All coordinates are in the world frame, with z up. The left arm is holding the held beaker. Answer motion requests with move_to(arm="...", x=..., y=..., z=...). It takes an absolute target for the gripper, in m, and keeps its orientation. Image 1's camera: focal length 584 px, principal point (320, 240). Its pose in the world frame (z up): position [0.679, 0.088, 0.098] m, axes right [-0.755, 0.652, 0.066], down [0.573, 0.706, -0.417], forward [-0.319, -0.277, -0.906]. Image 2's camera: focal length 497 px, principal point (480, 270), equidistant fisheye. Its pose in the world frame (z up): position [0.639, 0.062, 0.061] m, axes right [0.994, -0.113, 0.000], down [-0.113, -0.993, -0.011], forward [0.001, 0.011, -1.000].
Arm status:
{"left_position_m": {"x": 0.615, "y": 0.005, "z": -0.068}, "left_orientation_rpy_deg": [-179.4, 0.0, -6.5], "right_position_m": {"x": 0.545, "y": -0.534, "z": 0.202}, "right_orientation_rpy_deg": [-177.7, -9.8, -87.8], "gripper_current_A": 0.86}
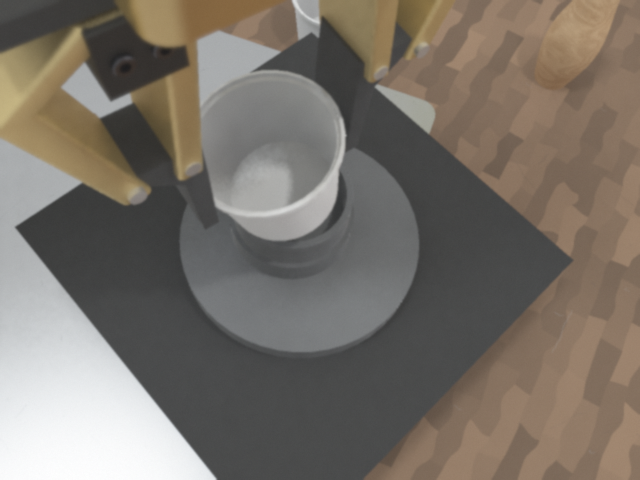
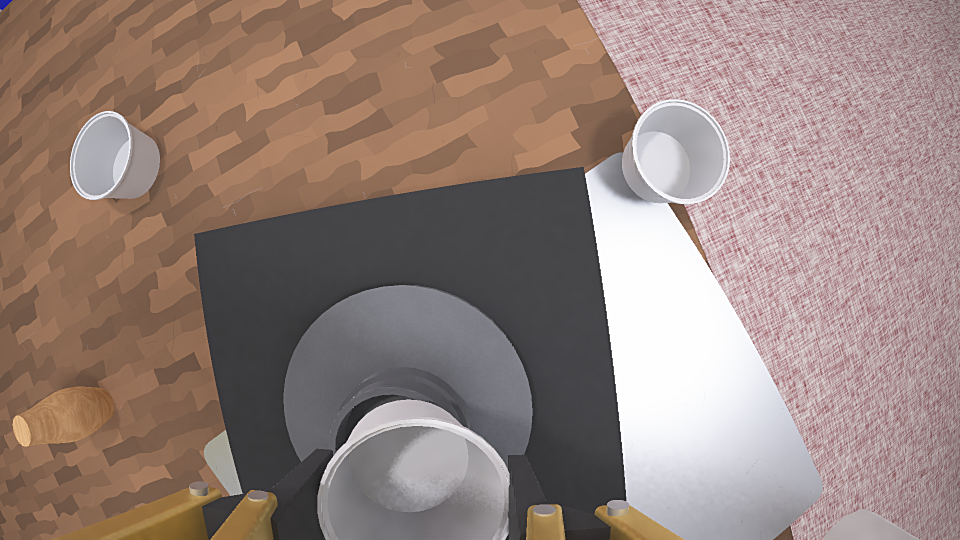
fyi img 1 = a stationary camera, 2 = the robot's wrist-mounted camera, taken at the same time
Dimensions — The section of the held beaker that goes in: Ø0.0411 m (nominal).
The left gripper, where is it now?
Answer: {"x": 0.615, "y": 0.005, "z": -0.068}

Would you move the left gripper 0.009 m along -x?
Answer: move_to(arm="left", x=0.606, y=0.005, z=-0.068)

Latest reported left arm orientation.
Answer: [-179.4, 0.0, -6.5]

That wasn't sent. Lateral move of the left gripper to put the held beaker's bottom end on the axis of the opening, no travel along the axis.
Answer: move_to(arm="left", x=0.607, y=0.002, z=-0.068)
